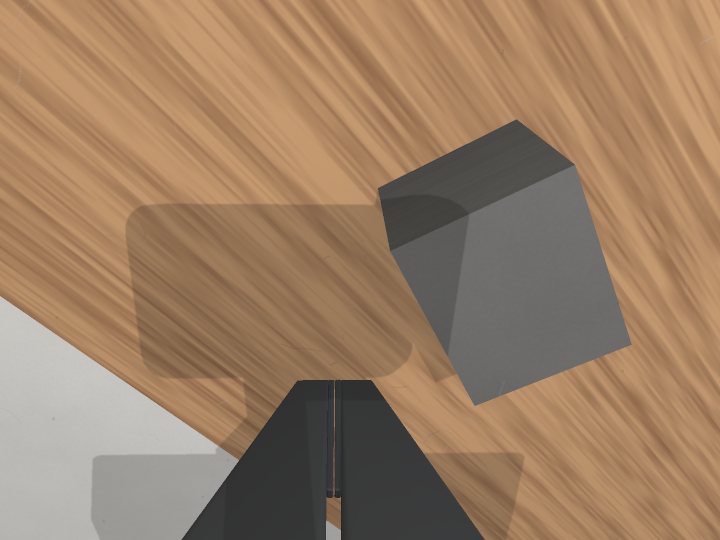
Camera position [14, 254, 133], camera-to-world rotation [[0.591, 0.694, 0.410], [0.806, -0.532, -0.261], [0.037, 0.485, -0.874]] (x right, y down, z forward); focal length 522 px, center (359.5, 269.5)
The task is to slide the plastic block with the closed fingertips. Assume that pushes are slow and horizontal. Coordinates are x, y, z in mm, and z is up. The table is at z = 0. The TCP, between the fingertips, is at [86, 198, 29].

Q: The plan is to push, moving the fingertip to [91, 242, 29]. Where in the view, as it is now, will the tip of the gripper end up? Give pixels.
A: [494, 310]

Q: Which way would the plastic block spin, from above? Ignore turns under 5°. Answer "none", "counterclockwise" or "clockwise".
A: counterclockwise
